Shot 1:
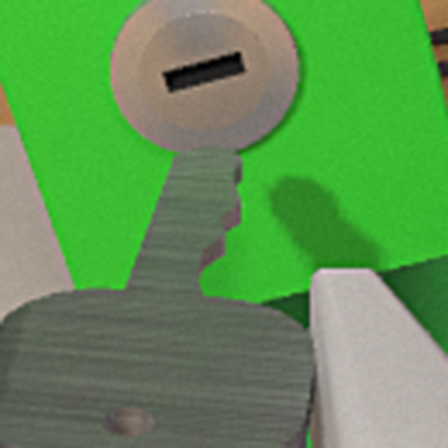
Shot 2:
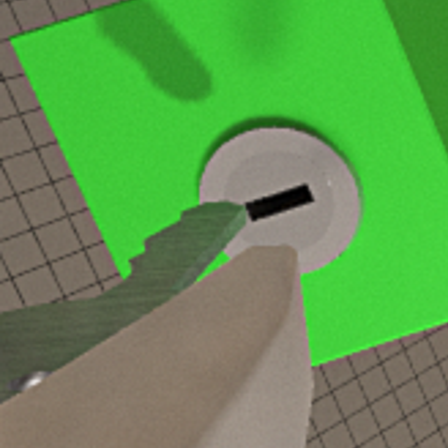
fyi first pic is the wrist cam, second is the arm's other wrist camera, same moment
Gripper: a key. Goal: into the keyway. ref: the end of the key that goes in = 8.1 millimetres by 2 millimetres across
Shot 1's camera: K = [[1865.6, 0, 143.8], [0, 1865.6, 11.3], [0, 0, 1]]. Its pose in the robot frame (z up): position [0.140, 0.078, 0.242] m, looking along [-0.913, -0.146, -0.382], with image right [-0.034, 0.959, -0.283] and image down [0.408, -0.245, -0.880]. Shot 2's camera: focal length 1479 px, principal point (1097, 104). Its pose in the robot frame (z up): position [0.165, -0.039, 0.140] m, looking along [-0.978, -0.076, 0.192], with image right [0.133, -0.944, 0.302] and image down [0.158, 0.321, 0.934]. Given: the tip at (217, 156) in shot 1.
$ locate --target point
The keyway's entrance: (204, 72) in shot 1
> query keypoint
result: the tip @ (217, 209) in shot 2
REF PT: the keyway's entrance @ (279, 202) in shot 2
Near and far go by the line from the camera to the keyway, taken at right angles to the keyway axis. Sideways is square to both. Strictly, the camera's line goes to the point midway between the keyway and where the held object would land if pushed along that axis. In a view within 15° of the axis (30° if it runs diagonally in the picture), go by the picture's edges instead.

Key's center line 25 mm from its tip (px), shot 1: (183, 264)
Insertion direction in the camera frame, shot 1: [0.00, -0.40, 0.92]
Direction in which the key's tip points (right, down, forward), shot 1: [0.16, -0.32, 0.93]
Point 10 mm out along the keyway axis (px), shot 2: (244, 221)
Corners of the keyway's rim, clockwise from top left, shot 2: (243, 203), (307, 182), (315, 201), (251, 222)
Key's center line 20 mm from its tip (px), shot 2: (163, 264)
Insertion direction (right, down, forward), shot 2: [-0.09, -0.17, 0.98]
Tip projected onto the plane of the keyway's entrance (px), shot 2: (269, 183)
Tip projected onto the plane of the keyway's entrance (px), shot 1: (212, 94)

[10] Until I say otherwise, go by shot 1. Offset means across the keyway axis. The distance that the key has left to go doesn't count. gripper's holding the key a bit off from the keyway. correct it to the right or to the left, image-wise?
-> to the left

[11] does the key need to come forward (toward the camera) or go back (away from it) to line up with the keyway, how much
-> forward, 2.7 mm

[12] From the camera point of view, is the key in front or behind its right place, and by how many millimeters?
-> Behind, 2.7 mm

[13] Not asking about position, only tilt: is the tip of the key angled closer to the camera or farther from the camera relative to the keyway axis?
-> Farther

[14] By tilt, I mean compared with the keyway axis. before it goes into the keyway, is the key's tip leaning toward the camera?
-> no

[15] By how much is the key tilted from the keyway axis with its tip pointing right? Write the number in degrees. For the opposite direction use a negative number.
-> 9

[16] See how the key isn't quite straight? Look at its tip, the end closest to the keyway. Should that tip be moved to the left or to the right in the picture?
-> Left

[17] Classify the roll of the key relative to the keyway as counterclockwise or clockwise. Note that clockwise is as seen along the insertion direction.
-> Clockwise

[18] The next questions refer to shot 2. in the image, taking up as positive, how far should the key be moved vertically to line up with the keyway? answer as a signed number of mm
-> -2.8 mm

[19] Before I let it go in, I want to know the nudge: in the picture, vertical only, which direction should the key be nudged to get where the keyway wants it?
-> Down
